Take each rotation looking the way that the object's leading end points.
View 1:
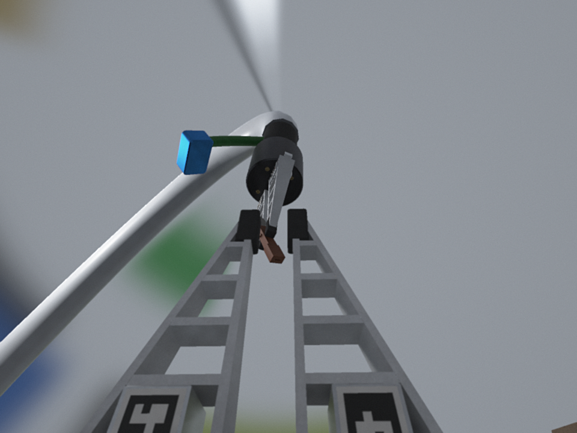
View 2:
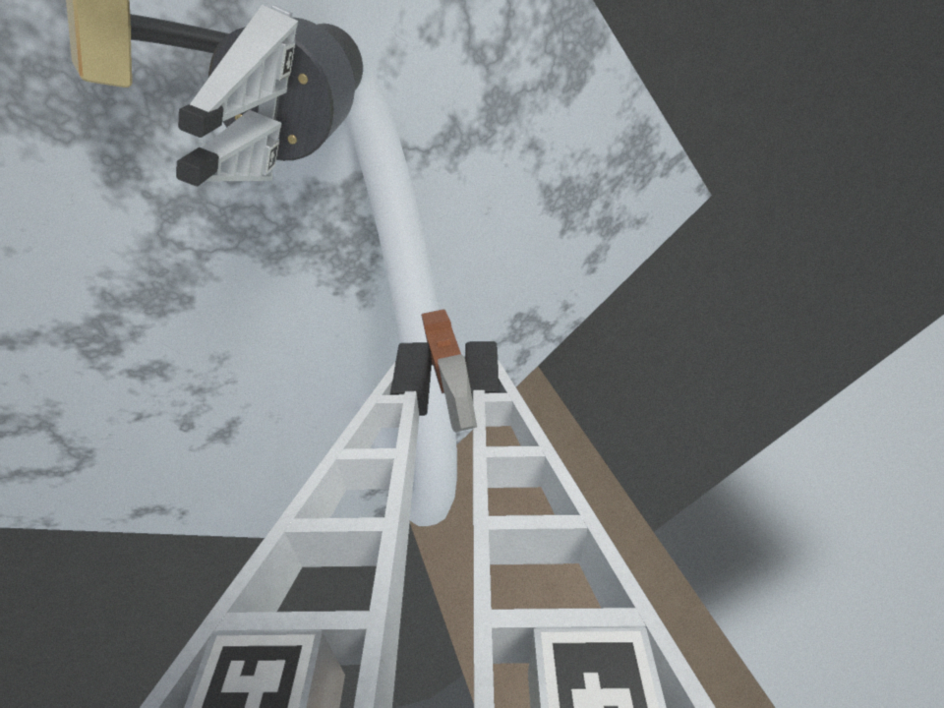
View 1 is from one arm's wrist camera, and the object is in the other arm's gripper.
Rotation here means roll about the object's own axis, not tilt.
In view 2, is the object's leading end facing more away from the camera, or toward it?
away
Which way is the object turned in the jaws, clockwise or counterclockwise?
counterclockwise
